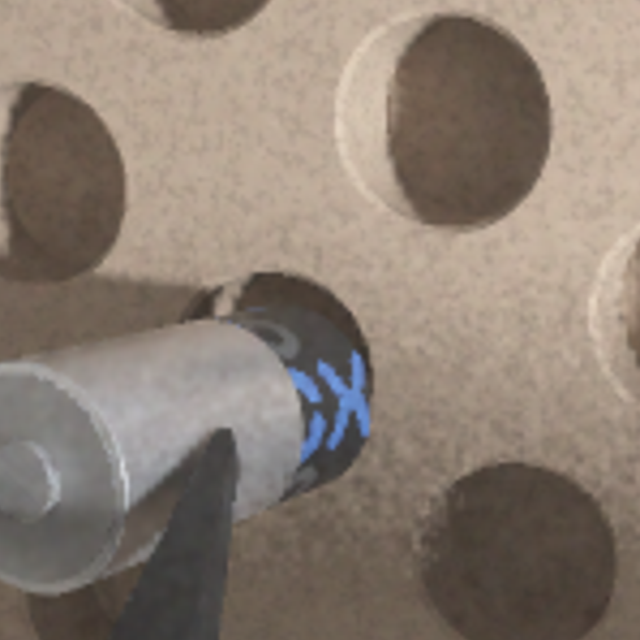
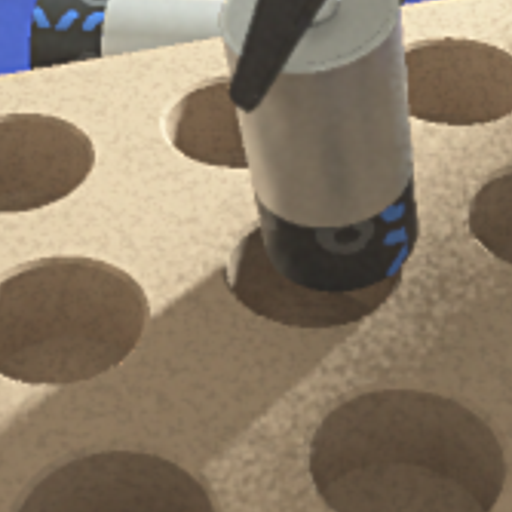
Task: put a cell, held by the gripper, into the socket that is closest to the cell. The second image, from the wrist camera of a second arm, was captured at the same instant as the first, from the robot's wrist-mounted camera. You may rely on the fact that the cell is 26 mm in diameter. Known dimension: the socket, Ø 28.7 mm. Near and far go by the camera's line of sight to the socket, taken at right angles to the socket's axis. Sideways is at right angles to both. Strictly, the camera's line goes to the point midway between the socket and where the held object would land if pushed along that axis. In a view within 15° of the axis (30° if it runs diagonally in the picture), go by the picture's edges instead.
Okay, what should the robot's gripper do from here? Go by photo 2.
Swing the cell's back end 7° to the right and 9° further from the camera, pivoting on its tip. Move the cell 0.47 cm to the left and 0.30 cm nearer to the camera. Then guide it straight in.
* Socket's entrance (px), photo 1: [270, 373]
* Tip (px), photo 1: [291, 397]
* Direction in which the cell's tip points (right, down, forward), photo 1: [0.34, -0.15, 0.93]
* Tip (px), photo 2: [340, 232]
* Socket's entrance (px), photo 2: [311, 264]
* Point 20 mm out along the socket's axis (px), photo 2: [314, 171]
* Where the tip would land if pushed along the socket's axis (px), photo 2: [339, 254]
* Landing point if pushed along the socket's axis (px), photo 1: [305, 390]

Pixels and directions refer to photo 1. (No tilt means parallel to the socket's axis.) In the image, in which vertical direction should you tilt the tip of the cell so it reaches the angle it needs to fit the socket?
Up

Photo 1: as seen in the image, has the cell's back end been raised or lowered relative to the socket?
it's been raised.

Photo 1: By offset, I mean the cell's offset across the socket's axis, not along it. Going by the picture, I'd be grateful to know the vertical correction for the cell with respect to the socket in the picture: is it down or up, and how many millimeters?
Up, 4.2 mm
